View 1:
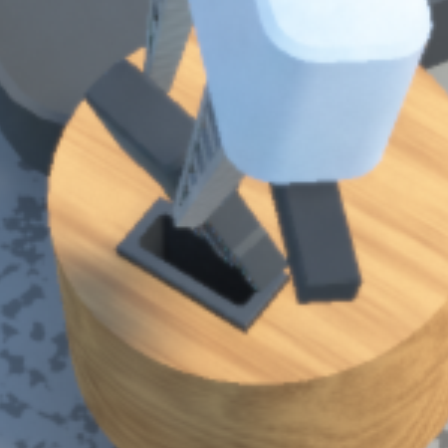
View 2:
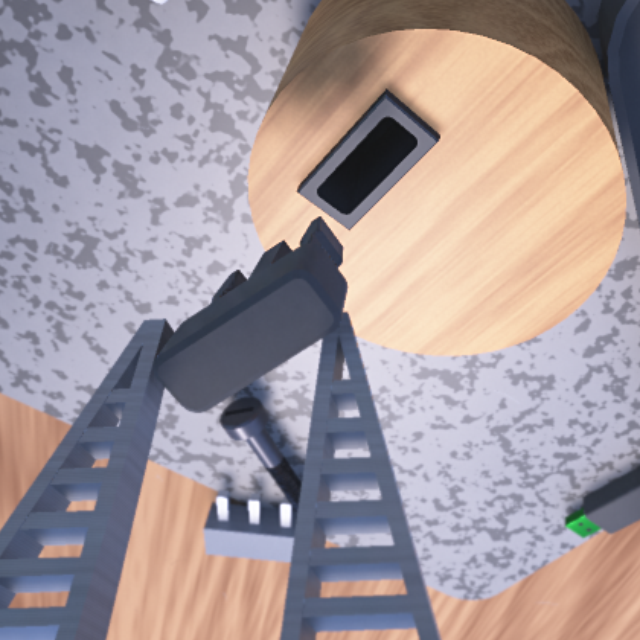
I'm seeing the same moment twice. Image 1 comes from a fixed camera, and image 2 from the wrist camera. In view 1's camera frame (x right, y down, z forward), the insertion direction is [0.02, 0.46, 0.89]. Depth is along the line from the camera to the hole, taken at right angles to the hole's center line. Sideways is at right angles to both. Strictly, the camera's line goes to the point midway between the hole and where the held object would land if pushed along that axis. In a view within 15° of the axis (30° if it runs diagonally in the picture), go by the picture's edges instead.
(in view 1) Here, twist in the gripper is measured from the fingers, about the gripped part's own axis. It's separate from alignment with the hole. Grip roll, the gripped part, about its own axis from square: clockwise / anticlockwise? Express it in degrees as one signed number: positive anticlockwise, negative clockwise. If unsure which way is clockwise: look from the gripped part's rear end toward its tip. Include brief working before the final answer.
Across its tip, its midline runs from x=226, y=261 to x=256, y=233
Square in the fingers, that would run from x=222, y=255 to x=260, y=240
So it's rolled about 28° anticlockwise
=> 28

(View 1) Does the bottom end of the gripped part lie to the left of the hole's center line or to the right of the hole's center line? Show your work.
Tip at x=241, y=247, hole at x=201, y=259
Gap along the axis ≈ 23.3 mm
Pushed straight in, it lands at x=245, y=314
Its miss has a component of 39.5 px to the right
Scale that way ≈ 5.51 px/mm
Offset = 39.5 / 5.51 = 7.2 mm
=> Right

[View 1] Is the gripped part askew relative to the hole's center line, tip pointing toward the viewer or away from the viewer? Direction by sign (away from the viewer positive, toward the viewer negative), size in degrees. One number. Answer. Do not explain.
-5

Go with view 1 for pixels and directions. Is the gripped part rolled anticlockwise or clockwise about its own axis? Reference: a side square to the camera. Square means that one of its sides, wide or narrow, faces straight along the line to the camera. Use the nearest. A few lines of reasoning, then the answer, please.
Across its tip, its midline runs from x=226, y=261 to x=256, y=233
Square to the camera, that would run from x=224, y=260 to x=258, y=235
So it's rolled about 9° anticlockwise
=> Anticlockwise

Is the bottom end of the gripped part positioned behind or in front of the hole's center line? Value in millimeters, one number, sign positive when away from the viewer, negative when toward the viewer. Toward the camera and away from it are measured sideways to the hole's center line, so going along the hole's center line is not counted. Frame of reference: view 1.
-12.3

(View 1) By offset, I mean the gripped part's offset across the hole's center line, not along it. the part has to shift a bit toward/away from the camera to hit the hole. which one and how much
away, 12.3 mm

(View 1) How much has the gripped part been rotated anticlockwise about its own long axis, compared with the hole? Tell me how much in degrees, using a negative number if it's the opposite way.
-16

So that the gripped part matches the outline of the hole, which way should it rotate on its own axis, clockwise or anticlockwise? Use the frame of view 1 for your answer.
Anticlockwise
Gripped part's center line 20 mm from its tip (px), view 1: x=196, y=185
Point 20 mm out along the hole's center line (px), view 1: x=196, y=201
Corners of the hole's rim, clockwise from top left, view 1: x=162, y=210, x=269, y=276, x=242, y=309, x=134, y=243
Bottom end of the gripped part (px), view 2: x=286, y=261
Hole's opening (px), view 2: x=366, y=167
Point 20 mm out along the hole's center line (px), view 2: x=353, y=223
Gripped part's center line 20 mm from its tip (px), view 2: x=270, y=295
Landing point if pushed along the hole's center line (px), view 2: x=307, y=195
